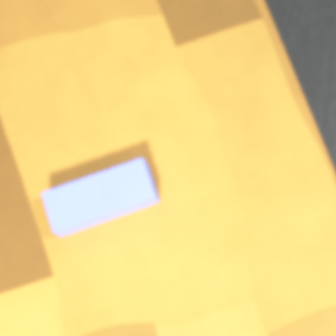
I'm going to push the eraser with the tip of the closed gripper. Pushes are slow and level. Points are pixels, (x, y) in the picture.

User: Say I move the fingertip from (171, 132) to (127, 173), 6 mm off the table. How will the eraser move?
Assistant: It slides along with almost no turn.
